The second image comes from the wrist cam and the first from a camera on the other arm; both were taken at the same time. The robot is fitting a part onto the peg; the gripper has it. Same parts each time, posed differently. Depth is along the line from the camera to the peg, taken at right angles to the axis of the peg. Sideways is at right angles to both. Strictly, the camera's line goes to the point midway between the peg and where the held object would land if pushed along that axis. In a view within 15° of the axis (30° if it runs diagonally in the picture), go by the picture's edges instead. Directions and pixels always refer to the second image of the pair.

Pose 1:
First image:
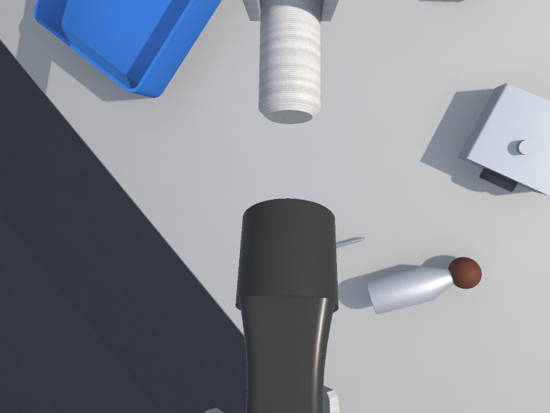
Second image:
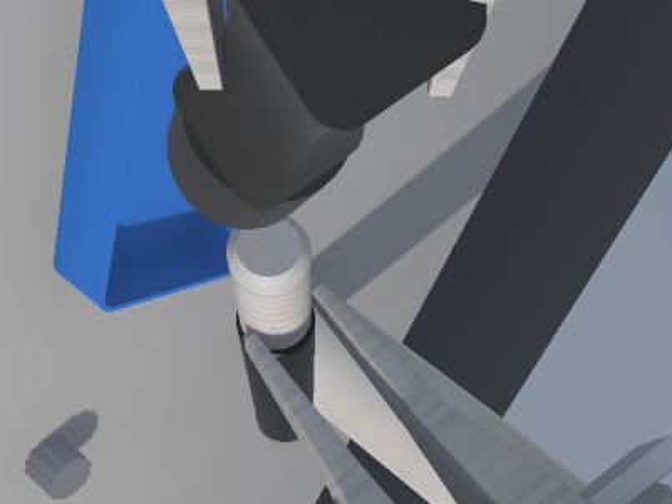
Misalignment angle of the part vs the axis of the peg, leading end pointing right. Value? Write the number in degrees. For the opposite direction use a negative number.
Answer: -12
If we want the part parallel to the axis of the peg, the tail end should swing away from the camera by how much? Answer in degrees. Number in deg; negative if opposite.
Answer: 18
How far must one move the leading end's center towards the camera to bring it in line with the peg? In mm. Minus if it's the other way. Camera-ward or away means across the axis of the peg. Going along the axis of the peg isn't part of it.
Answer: 3.9
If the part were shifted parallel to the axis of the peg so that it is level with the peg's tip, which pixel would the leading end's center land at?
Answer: (252, 227)

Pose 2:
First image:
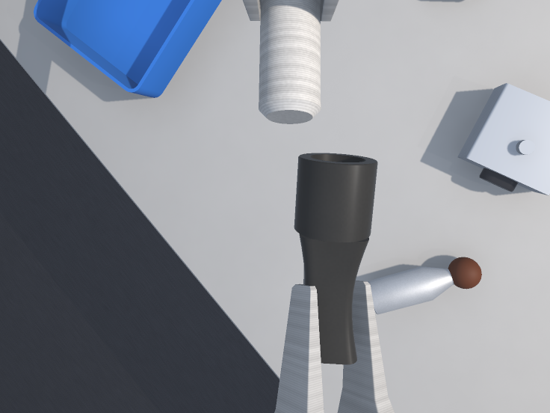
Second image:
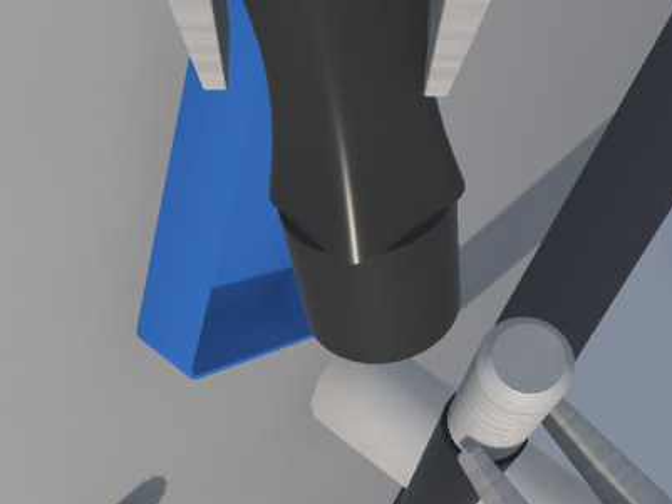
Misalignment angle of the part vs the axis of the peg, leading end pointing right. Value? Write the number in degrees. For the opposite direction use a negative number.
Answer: 15
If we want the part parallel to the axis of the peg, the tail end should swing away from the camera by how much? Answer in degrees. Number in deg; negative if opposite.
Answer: -12
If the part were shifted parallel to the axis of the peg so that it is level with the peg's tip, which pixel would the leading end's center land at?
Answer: (379, 319)

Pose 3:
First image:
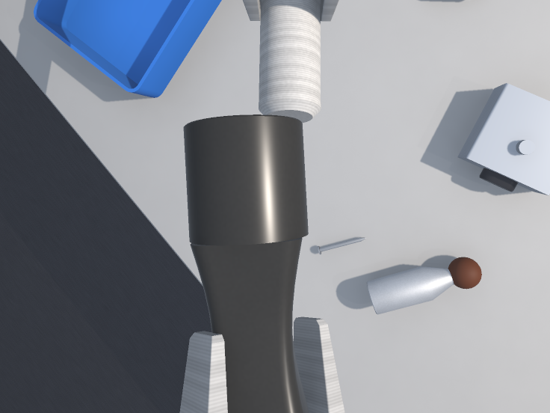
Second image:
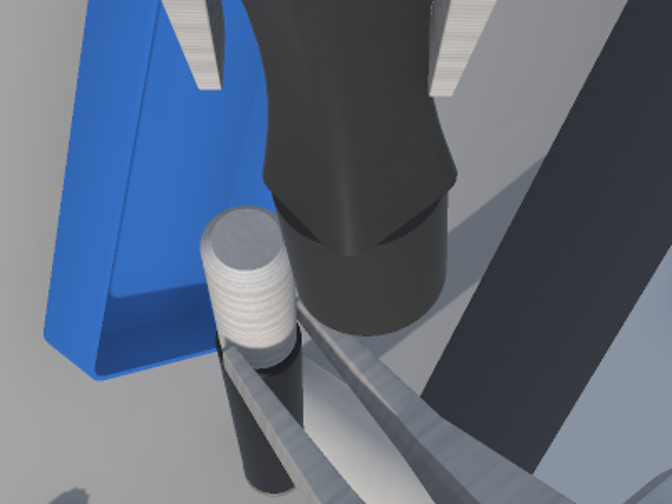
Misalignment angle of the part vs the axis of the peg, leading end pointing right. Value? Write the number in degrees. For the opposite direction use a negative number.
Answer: 7
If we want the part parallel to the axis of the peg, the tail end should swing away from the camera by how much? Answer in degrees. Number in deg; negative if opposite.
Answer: -4
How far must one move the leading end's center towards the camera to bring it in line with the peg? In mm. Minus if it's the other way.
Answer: -10.5
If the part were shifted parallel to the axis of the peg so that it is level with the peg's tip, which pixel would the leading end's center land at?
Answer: (367, 296)

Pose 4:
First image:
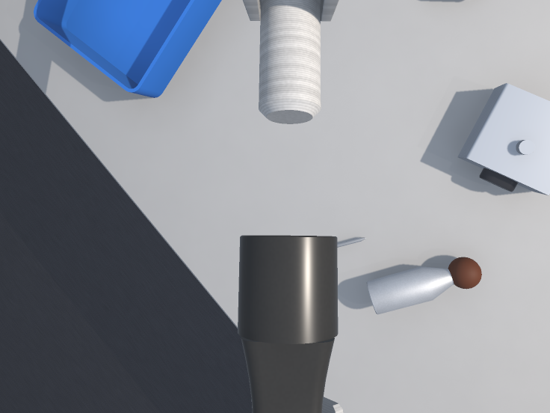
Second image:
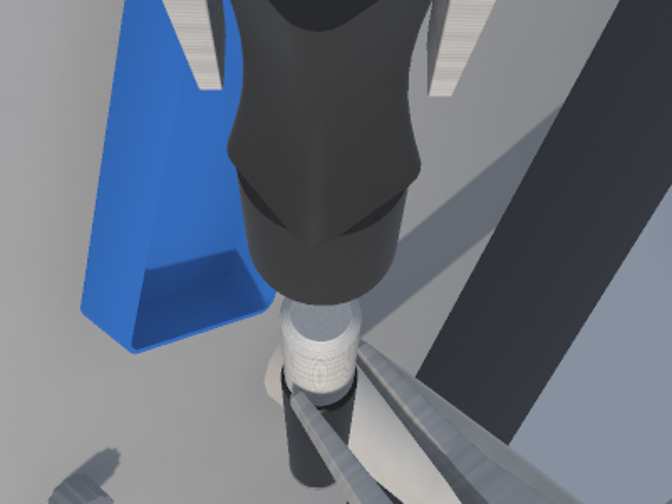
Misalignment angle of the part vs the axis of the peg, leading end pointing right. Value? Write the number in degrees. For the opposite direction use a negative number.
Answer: 0
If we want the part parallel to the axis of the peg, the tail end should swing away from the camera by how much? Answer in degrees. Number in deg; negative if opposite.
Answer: 0
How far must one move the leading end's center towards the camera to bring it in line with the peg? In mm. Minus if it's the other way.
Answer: 0.0
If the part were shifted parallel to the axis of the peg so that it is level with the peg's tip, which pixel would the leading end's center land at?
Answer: (320, 312)

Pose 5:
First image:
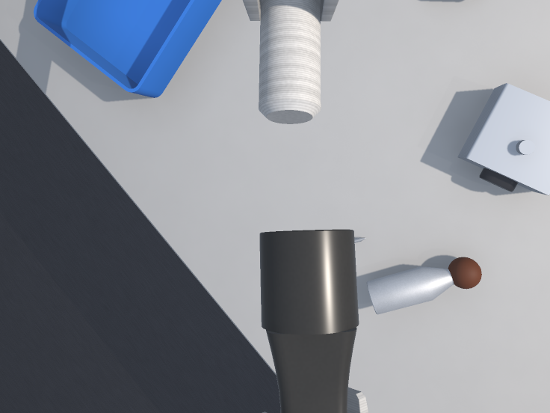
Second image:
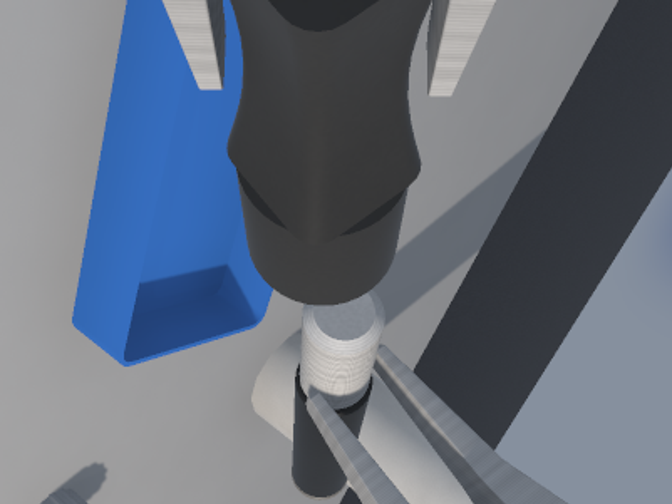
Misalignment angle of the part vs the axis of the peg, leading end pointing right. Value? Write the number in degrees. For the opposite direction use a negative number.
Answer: 2
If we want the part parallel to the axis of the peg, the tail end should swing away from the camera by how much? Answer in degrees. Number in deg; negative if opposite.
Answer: 2
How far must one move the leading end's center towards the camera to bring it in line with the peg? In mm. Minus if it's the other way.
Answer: -1.0
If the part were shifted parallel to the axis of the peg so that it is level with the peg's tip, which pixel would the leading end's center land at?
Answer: (316, 313)

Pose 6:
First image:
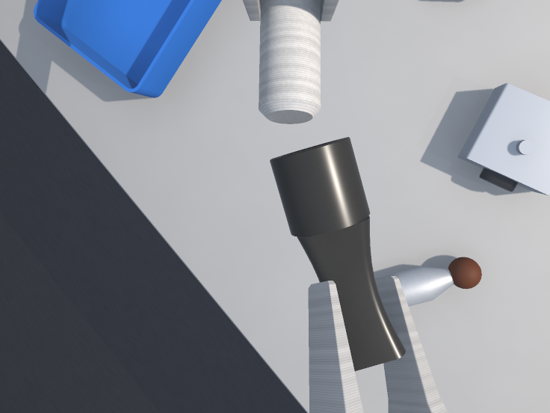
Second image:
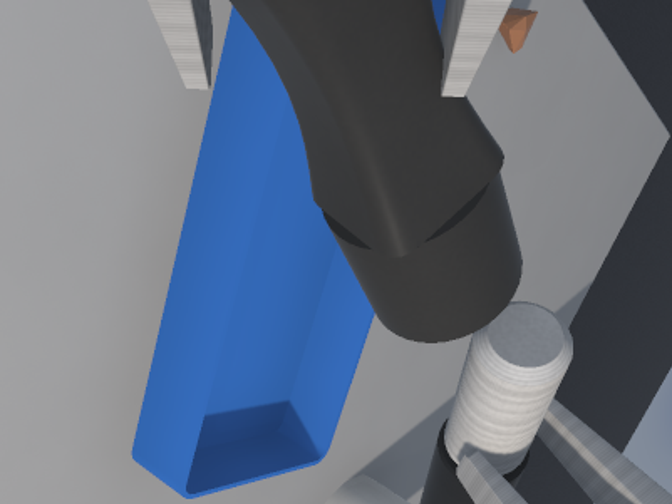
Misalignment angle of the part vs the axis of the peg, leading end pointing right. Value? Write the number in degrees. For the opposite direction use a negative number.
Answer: 20
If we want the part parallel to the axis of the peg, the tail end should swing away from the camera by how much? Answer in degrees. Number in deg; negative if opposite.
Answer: 7
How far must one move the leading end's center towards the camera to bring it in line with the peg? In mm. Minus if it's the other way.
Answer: 2.8
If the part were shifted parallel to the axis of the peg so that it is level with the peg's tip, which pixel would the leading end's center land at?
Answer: (440, 296)
